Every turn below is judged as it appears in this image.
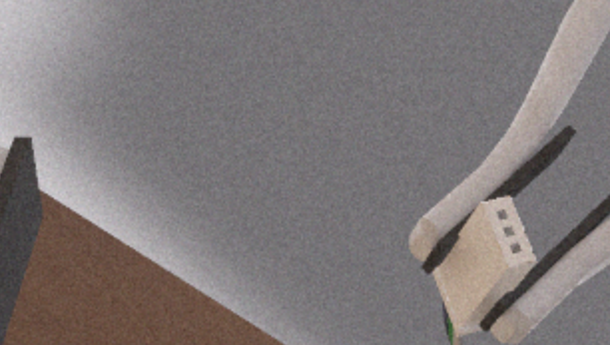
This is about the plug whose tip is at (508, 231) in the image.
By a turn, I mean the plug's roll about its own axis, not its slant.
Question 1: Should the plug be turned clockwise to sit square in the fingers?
no
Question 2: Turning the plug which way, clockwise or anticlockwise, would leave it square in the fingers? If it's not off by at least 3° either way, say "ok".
anticlockwise
